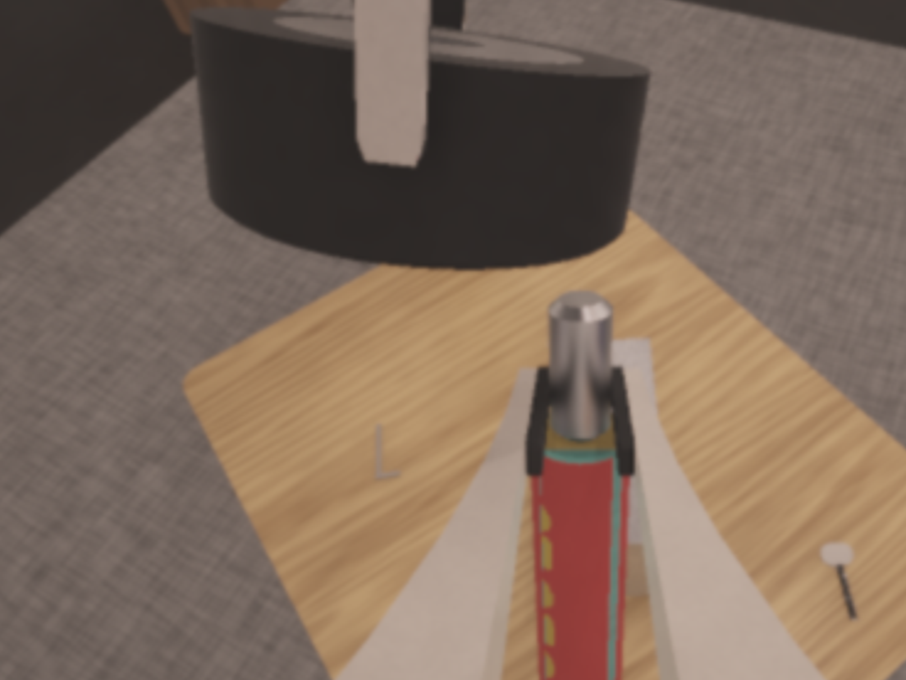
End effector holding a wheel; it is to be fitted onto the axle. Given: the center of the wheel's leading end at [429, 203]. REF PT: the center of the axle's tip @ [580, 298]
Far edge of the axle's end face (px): [578, 290]
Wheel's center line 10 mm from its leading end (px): [433, 108]
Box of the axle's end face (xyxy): [558, 290, 602, 307]
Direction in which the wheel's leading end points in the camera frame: [-0.13, 0.88, 0.45]

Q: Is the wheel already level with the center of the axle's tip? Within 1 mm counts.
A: No
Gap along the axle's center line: 17.1 mm
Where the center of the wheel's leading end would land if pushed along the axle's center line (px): [443, 342]
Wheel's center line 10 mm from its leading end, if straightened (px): [420, 108]
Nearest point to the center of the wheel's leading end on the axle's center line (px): [580, 173]

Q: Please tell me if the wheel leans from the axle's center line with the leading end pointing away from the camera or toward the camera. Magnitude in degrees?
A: 1° toward

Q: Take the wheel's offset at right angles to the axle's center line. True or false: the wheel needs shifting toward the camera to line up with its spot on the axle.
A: False

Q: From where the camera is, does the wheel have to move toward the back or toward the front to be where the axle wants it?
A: back

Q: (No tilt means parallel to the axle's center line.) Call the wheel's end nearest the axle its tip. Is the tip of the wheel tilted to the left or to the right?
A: The tip is tilted to the left.

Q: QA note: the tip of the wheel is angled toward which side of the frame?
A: Left

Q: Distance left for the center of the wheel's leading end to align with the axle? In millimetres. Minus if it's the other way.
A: -17.9

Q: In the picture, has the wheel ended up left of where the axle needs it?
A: Yes
